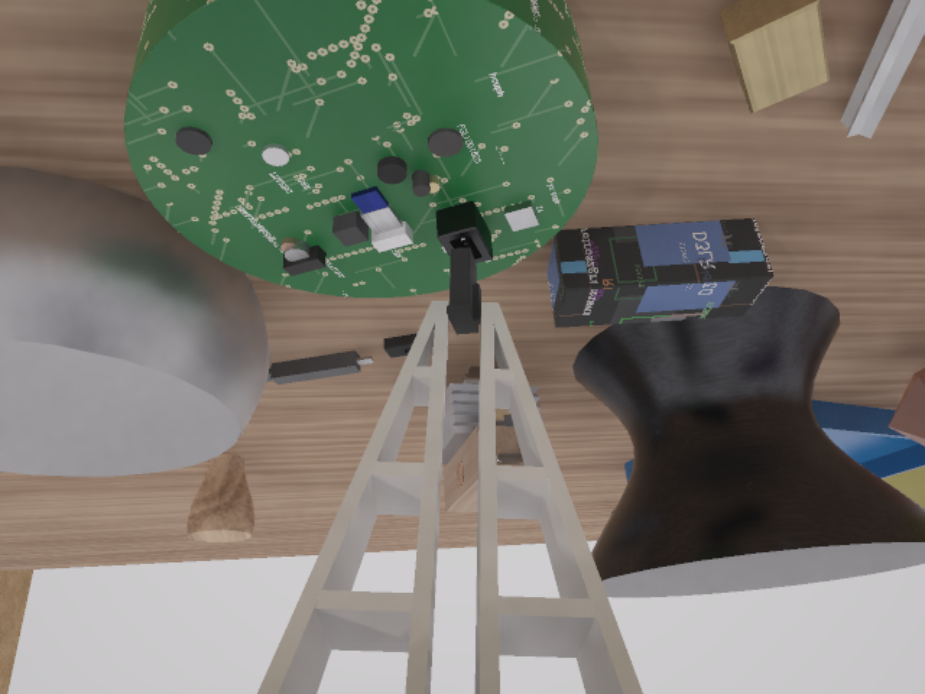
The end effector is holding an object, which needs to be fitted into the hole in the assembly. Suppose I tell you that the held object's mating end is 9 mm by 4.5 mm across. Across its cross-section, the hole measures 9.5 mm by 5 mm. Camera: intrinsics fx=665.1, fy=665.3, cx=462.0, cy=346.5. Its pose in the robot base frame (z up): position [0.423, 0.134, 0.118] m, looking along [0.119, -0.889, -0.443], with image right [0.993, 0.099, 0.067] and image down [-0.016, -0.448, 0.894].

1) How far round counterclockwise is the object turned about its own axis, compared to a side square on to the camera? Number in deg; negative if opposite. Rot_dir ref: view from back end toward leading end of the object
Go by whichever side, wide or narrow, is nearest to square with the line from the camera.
11.0

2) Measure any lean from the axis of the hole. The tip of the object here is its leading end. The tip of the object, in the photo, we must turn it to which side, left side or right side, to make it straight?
left

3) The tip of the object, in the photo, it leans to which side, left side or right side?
right

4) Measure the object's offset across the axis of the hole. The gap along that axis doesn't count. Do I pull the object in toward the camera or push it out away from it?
Push it out away from the camera, 2.2 mm.

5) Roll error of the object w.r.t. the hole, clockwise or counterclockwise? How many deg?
clockwise, 8.7°

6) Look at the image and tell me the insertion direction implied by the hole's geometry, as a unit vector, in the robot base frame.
[0.00, 0.00, -1.00]

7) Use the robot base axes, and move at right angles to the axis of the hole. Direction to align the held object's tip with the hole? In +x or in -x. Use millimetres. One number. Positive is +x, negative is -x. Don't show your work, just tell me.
1.0

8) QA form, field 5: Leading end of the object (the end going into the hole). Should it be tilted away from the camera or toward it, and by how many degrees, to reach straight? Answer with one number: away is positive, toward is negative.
3.1°

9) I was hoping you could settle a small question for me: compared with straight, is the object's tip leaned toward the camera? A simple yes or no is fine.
Yes

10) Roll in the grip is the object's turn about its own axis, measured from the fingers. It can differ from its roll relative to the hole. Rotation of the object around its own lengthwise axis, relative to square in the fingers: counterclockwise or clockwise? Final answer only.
counterclockwise

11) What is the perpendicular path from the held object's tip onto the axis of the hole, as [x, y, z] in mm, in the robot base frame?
[1.0, -2.1, 0.0]

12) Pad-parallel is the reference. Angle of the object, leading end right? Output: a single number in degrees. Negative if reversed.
-1.0

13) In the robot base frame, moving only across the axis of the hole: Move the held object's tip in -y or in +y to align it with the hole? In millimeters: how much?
-y, 2.1 mm

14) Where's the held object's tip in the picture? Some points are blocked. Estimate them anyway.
(464,257)

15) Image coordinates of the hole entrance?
(466,249)

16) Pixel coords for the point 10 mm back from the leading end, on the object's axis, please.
(463,297)

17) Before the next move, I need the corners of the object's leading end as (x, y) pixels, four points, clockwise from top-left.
(450,248), (470,246), (477,266), (458,268)

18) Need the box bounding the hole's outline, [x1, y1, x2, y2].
[448, 235, 482, 262]

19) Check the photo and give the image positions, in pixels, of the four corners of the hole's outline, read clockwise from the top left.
(448,241), (469,235), (482,257), (462,262)

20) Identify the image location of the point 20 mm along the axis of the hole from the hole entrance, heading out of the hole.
(472,326)

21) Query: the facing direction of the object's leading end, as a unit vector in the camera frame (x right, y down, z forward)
[0.01, -0.92, 0.39]

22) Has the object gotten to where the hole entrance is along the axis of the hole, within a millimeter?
no

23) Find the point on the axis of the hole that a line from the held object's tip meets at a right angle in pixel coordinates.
(467,263)

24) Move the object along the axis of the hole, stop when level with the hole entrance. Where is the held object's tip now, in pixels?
(462,243)

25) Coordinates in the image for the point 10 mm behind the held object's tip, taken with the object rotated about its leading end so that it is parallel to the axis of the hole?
(467,296)
